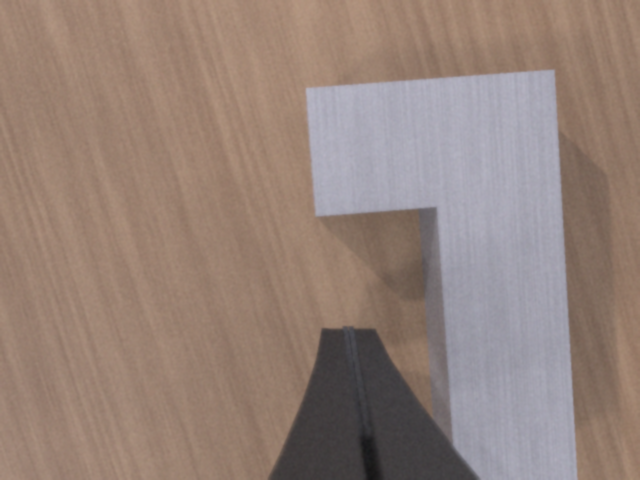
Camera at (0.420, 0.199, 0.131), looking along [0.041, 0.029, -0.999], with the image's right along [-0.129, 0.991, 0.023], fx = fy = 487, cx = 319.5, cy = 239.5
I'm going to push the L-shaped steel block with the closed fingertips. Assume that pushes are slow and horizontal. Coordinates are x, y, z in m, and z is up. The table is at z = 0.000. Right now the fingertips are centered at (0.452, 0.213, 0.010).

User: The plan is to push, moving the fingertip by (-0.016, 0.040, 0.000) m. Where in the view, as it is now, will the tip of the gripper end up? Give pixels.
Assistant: (513, 307)

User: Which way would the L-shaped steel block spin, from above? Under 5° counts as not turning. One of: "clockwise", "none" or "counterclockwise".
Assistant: counterclockwise

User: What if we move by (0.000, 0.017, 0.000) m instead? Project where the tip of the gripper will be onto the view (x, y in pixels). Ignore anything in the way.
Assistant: (412, 358)
